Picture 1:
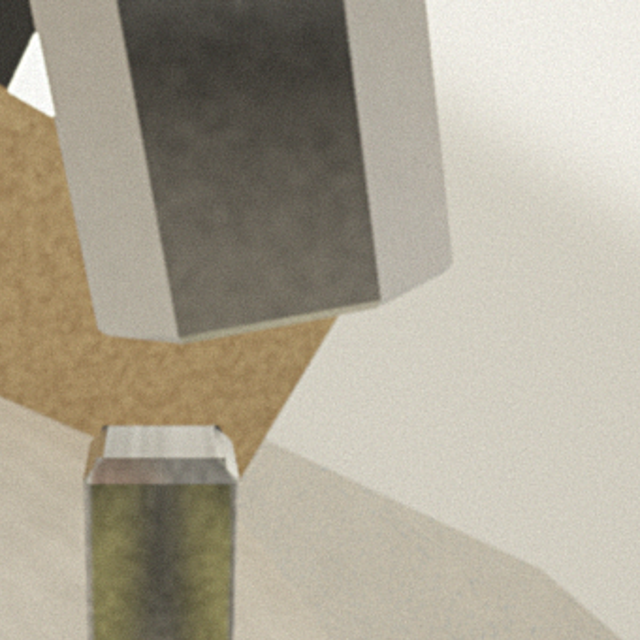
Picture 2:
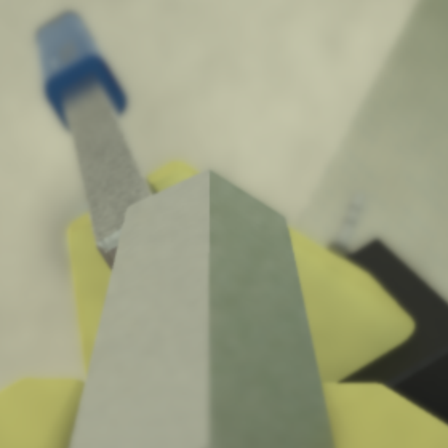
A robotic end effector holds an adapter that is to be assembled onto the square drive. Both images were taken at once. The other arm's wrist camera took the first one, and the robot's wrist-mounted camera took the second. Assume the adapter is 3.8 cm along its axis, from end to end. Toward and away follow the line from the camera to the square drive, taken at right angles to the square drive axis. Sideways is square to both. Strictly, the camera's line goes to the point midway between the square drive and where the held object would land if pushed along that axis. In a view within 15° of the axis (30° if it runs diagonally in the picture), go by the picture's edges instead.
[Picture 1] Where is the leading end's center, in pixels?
(273, 304)
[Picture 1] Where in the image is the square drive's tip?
(160, 440)
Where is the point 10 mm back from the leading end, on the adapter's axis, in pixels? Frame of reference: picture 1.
(232, 38)
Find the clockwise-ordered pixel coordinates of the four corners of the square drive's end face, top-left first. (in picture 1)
(101, 424), (219, 424), (226, 459), (95, 459)
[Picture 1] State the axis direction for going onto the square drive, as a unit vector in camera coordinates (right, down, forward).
[0.00, 0.92, 0.39]
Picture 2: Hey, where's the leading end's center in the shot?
(203, 252)
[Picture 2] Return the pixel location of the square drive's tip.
(146, 258)
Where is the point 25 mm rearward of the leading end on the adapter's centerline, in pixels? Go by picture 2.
(200, 425)
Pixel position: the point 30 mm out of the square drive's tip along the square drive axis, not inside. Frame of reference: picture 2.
(212, 438)
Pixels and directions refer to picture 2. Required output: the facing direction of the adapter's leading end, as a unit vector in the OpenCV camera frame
[0.03, -0.31, 0.95]
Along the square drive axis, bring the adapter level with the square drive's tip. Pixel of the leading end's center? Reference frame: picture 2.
(191, 230)
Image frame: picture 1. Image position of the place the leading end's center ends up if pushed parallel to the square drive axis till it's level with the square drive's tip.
(268, 441)
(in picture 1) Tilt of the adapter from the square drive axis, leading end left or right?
Right
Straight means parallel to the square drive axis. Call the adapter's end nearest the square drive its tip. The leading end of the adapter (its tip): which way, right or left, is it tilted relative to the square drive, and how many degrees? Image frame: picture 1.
Right, 11.0°
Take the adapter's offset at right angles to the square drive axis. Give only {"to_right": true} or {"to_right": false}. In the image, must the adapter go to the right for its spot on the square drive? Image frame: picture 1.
{"to_right": false}
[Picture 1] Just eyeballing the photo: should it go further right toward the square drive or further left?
It should go further left.
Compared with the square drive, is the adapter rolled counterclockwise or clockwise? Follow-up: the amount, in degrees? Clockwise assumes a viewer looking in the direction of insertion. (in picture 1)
Clockwise, 33.0 degrees
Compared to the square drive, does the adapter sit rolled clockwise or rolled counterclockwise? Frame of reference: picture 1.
Clockwise
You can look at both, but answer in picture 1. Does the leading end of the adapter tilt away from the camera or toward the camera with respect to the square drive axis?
Toward
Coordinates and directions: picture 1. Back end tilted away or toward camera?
away
